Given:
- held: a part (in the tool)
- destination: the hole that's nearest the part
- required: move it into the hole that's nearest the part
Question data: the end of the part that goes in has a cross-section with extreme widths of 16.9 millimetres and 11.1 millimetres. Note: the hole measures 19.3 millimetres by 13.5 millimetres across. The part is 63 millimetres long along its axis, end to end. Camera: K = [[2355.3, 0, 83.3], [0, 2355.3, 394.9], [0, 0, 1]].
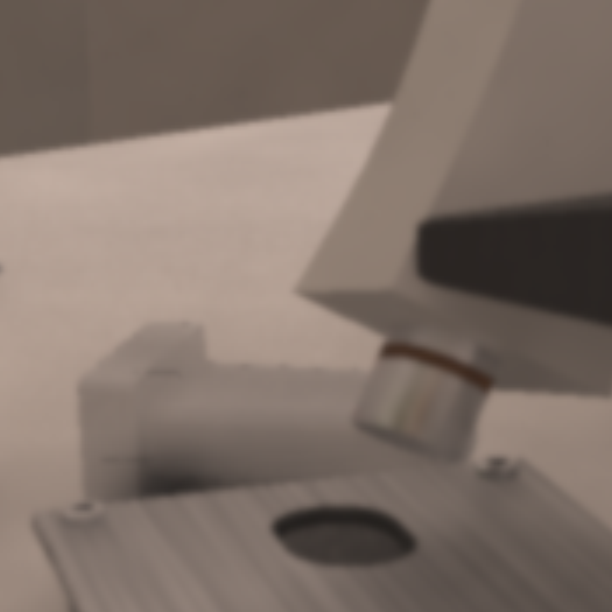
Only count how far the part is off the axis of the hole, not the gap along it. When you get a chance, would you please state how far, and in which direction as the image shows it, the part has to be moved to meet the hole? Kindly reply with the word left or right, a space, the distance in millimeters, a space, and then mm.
left 7.1 mm
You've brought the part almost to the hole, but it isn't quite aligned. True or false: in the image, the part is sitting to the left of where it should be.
False
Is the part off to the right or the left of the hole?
It's off to the right.
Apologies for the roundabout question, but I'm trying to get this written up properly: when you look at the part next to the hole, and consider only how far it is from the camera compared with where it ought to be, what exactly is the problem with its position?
It's too far from the camera
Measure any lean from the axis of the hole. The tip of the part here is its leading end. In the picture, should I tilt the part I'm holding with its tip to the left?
No
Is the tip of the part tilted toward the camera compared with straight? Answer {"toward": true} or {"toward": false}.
{"toward": true}
